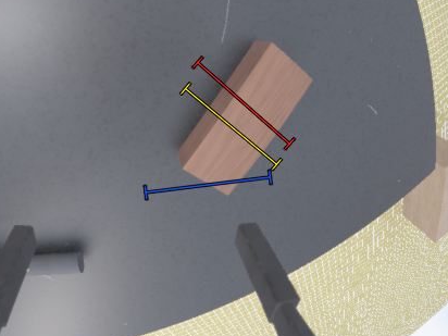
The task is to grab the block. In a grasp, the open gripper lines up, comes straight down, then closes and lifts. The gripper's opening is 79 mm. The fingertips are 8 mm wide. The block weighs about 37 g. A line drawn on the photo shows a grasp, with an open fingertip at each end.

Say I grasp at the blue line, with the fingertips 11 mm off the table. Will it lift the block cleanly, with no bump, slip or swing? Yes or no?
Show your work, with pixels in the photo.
Open fingertips: (145, 192) and (270, 177)
Way in: clear.
The fingers overlap it by 11 mm from their tips.
They meet a corner or a slope.
That's too steep for friction to hold.
Answer: No
